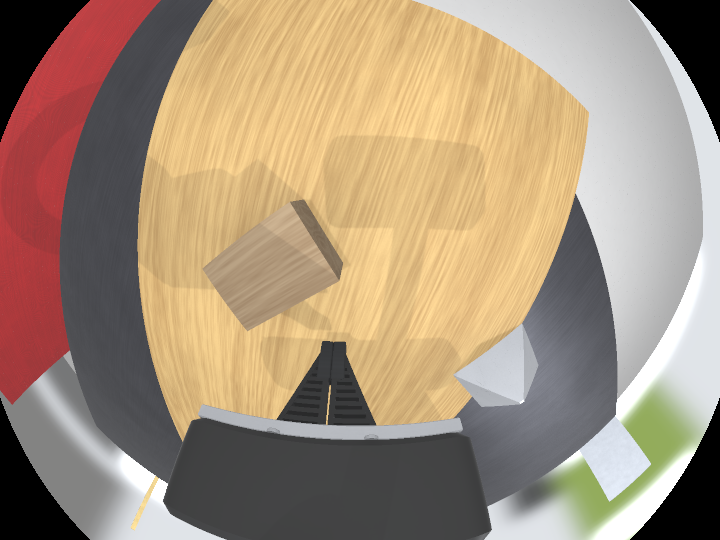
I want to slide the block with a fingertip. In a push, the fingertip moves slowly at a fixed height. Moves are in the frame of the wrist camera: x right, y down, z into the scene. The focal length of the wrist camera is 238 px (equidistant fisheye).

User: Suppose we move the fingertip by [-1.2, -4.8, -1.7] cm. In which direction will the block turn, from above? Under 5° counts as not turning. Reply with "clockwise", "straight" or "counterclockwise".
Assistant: counterclockwise

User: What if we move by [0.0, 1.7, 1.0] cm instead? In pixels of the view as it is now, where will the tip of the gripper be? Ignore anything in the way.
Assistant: [336, 367]

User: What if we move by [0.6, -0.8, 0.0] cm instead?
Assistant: [345, 330]
